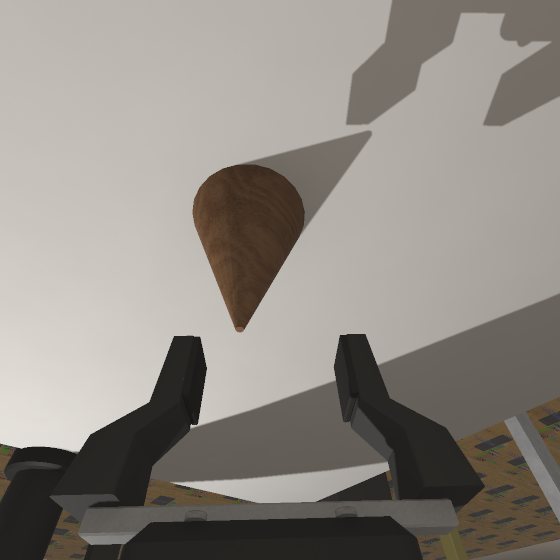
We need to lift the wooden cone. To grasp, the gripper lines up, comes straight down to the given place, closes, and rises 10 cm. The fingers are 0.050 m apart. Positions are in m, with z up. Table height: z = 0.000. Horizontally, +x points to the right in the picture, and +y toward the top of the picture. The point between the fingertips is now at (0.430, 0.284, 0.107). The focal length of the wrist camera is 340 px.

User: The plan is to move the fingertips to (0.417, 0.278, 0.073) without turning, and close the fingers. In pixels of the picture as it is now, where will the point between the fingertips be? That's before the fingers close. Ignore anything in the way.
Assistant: (243, 301)

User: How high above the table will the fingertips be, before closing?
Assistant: 0.073 m

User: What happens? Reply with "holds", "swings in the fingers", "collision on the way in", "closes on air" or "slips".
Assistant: holds

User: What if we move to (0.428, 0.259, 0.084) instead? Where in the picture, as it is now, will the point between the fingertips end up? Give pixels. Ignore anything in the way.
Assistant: (267, 345)

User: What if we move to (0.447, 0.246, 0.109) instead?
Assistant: (310, 408)
